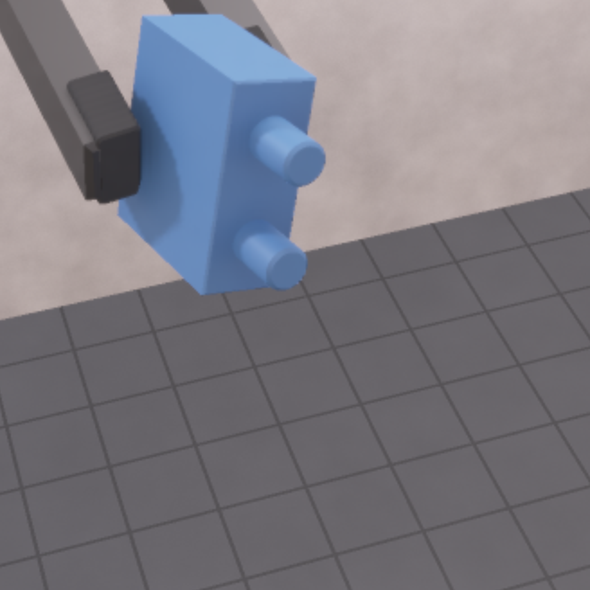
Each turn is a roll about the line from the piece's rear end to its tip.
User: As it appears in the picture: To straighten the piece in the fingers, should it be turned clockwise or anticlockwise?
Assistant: Anticlockwise
